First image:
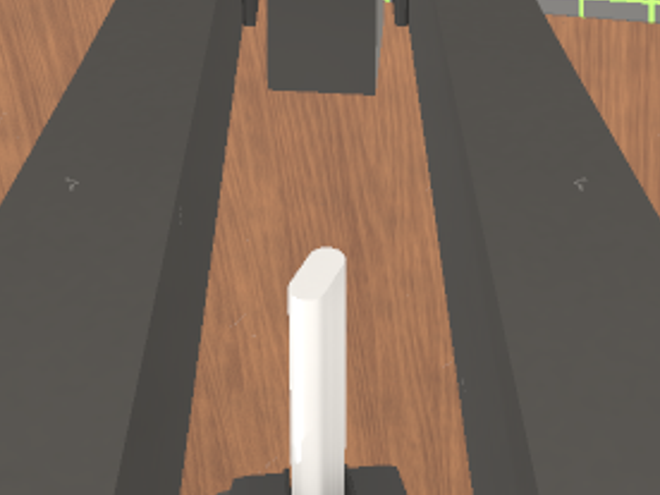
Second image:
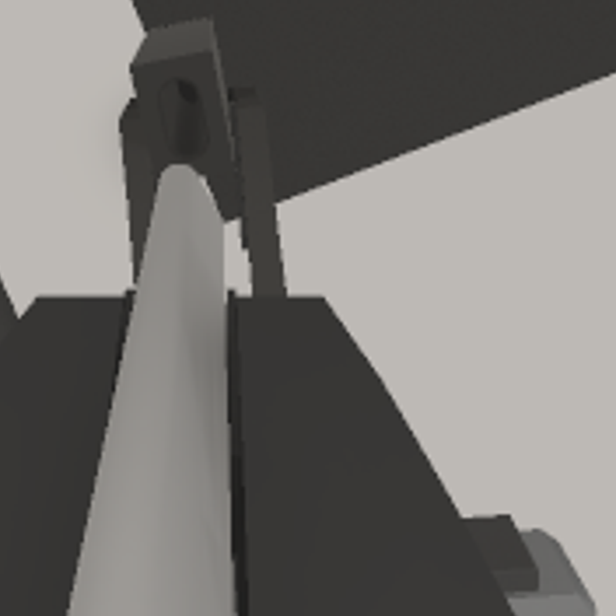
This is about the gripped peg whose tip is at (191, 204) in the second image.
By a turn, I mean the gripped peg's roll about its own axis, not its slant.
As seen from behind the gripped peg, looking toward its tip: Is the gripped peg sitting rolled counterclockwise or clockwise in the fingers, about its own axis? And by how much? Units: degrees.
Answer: counterclockwise, 29°
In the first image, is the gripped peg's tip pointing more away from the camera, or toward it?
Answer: toward
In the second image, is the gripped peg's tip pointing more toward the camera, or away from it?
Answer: away
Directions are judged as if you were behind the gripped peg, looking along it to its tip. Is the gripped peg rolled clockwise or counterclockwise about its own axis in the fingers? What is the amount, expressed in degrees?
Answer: counterclockwise, 29°
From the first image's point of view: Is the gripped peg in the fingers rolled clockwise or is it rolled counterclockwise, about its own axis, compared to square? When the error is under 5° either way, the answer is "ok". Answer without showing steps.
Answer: clockwise
